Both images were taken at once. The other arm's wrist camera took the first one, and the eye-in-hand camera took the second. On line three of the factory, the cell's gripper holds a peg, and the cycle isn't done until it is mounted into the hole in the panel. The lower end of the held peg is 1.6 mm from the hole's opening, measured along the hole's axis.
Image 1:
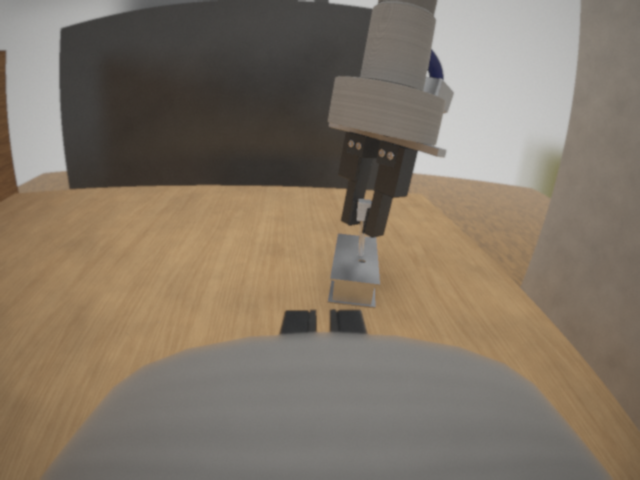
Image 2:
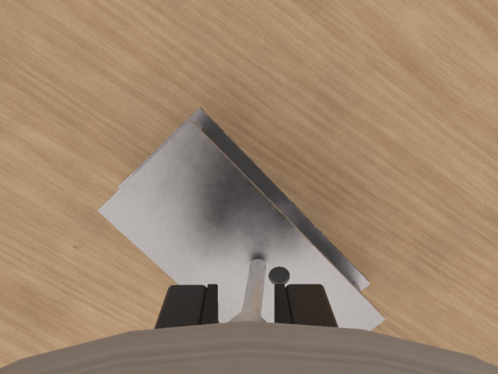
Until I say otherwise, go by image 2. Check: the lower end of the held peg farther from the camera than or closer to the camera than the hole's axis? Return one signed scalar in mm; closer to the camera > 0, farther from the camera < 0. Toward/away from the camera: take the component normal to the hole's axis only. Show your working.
Image 2: tip at (258, 265), hole at (279, 276)
Image 1: tip at (360, 255), hole at (362, 261)
Let g be the gap along the axis, d the offset away from image 2's camera, and s the offset to the right in image 2
s ≈ -6.1 mm
In image 2 it looks -3.4 mm out along the axis: 0.49 g + 0.87 d + 0.04 s = -3.4
In image 1 it looks 4.9 mm out along the axis: 0.88 g - 0.38 d - 0.29 s = 4.9
Solving: g = 1.6 mm, d = -4.5 mm
Answer: 4.5
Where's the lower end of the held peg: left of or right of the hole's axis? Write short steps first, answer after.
Tip at (258, 265), hole at (279, 276)
Gap along the axis ≈ 1.6 mm
Pushed straight in, it lands at (258, 263)
Its miss has a component of 20.7 px left
Scale that way ≈ 3.38 px/mm
Offset = 20.7 / 3.38 = 6.1 mm
Answer: left
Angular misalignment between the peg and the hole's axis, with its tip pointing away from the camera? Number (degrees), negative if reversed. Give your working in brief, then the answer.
Tip at (258, 265)
20 mm back along its center line: (252, 302)
If it were straight, that would be at (257, 303)
The difference has a component of 0.3 px closer to the camera
At about 3.45 px/mm, that's 0.3 / 3.45 = 0.1 mm
Its back end leans asin(0.1 / 20) = 0° that way
Answer: 0
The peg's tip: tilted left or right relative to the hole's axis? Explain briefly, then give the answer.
Tip at (258, 265)
20 mm back along its center line: (252, 302)
If it were straight, that would be at (257, 303)
The difference has a component of 4.8 px left
At about 3.95 px/mm, that's 4.8 / 3.95 = 1.2 mm
Its back end leans asin(1.2 / 20) = 3° that way, so its tip points right
Answer: right
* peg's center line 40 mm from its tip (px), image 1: (364, 210)
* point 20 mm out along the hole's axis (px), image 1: (365, 239)
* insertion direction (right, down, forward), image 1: [-0.08, 0.89, 0.45]
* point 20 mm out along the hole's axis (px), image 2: (282, 314)
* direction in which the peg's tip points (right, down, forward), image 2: [0.08, -0.32, 0.94]
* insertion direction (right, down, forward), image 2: [0.02, -0.32, 0.95]
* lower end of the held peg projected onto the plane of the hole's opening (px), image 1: (360, 256)
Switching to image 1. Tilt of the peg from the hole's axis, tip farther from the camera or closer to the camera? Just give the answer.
closer
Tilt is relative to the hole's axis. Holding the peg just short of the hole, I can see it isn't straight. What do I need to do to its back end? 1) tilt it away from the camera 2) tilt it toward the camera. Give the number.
2
